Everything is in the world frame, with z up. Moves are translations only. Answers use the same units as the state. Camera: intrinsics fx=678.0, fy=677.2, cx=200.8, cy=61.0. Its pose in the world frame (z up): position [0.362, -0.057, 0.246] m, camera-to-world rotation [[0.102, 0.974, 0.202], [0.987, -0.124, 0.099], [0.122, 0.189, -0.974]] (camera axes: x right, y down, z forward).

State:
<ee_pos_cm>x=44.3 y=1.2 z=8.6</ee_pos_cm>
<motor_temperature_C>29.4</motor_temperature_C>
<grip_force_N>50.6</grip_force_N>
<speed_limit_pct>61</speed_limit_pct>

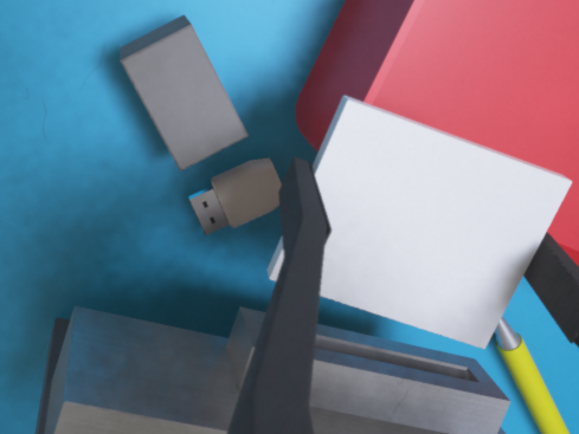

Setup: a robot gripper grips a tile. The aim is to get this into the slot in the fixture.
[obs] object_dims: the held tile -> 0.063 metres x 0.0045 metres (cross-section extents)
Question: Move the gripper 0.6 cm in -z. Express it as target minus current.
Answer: x=0.0 y=0.0 z=-0.6
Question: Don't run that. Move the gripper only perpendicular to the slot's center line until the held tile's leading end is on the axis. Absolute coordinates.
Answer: x=44.7 y=2.0 z=7.7
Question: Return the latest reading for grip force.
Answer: 50.6 N
